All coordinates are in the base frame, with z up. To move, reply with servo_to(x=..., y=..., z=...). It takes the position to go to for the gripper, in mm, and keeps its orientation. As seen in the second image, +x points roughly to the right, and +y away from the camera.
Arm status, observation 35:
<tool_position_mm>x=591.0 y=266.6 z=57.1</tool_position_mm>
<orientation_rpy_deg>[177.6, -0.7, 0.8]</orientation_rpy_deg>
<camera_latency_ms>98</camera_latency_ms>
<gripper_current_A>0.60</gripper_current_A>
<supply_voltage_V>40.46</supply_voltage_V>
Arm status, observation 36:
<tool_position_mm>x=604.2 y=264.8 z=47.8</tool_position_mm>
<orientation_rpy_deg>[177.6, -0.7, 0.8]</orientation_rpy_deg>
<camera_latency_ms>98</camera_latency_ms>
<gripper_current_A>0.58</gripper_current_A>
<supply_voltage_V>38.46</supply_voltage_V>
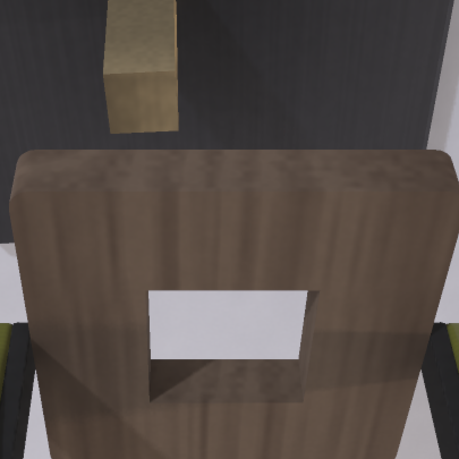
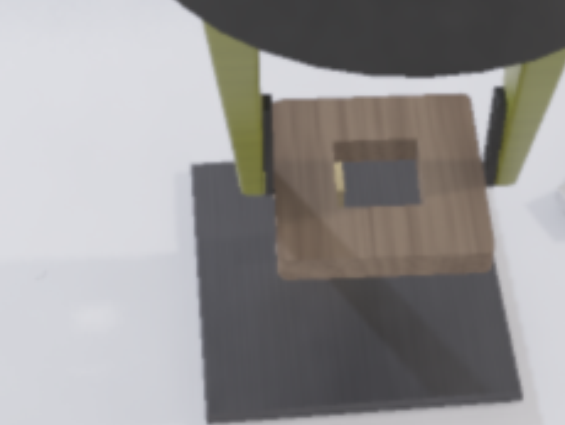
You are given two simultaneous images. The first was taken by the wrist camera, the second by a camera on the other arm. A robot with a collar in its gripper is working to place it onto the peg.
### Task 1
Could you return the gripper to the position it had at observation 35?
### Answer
servo_to(x=591.0, y=266.6, z=57.1)
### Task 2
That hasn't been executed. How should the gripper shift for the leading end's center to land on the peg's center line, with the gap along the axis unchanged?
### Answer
servo_to(x=595.3, y=279.8, z=47.8)
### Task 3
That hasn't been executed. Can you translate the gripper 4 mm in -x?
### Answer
servo_to(x=600.2, y=264.8, z=47.8)
